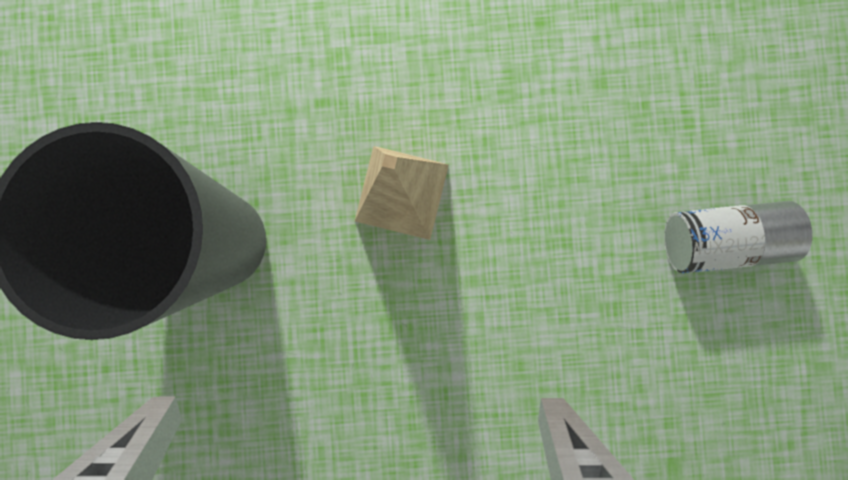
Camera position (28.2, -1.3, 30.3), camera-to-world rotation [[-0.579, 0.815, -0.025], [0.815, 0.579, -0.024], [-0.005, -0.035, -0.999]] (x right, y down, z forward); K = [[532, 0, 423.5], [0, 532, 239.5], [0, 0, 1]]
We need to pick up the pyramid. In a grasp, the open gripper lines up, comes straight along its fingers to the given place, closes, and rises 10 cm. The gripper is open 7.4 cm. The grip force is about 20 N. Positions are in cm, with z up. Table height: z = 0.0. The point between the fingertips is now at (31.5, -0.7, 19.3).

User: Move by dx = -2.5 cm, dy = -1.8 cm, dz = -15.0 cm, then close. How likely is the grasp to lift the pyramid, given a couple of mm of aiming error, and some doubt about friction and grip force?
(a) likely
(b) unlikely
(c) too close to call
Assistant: b
